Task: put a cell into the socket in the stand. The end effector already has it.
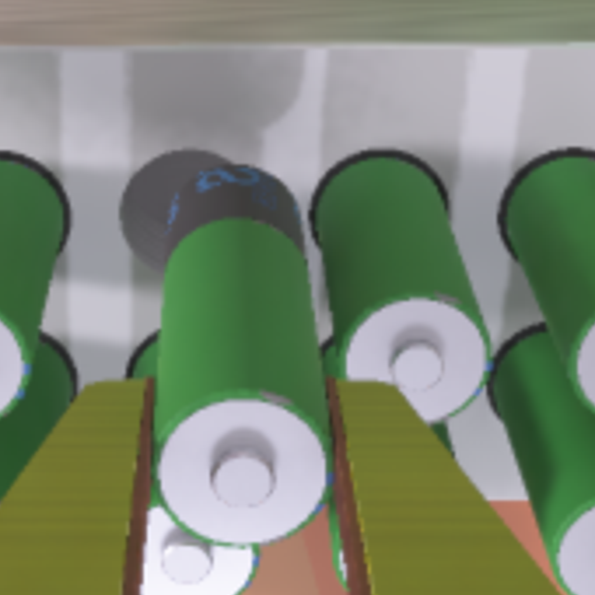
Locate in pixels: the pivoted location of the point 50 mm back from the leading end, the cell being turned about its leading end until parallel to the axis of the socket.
(241, 478)
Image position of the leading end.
(234, 225)
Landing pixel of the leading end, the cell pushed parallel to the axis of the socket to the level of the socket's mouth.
(233, 190)
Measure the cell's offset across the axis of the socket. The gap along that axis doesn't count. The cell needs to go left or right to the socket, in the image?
Left
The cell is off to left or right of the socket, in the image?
Right
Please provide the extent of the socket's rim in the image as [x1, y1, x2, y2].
[119, 149, 260, 279]
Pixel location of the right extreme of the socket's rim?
(260, 216)
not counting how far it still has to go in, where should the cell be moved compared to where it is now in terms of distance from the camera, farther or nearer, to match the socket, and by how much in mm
farther, 3.1 mm
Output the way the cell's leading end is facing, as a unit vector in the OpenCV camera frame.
[0.00, -0.39, 0.92]
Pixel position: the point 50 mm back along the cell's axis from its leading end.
(242, 473)
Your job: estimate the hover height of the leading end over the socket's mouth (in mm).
10.2 mm
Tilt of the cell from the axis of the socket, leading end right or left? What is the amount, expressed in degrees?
0°
